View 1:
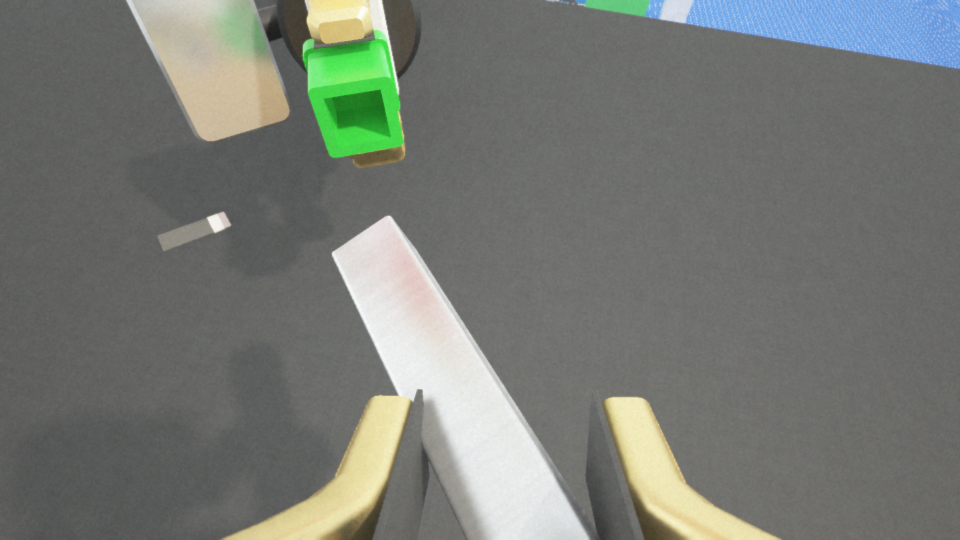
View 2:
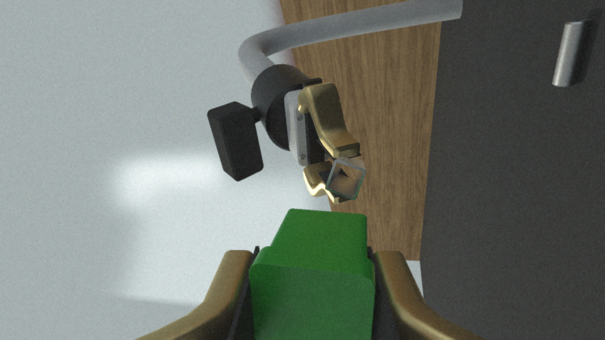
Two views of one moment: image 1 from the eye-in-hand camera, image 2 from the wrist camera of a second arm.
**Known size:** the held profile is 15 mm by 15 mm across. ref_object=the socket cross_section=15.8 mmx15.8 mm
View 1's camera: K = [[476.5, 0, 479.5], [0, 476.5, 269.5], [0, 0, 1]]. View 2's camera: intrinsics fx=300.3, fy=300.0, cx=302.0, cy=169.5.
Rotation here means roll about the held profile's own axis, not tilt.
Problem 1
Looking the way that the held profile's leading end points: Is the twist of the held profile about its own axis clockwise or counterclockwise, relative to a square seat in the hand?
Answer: Counterclockwise

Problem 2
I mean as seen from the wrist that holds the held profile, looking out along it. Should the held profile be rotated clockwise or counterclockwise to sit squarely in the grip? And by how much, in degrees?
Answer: Clockwise, 17°

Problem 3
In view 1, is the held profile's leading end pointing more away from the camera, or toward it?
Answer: Away

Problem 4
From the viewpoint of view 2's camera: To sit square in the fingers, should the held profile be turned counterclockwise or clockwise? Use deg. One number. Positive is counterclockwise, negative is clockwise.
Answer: 17

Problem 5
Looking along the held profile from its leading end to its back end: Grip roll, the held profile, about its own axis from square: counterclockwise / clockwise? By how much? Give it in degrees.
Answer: Clockwise, 17°
